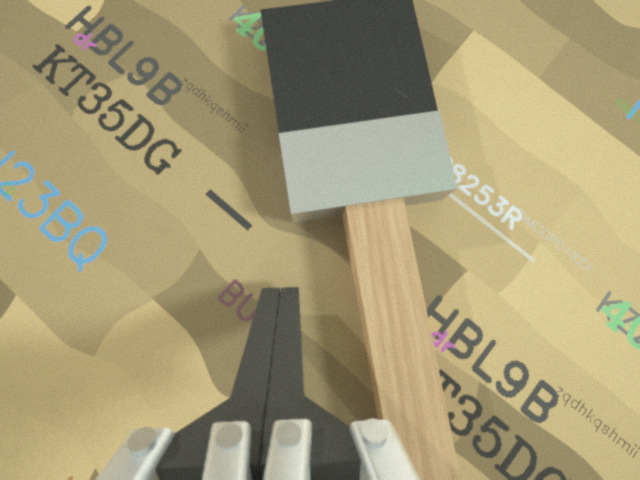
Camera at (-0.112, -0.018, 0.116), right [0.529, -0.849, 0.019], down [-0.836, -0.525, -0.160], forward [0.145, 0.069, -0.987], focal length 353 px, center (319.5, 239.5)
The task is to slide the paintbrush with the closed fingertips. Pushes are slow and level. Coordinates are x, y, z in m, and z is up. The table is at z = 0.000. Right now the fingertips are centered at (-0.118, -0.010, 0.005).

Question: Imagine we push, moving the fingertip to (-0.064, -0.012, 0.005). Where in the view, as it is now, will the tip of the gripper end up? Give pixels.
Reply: (374, 165)

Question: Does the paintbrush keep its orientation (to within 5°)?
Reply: Yes
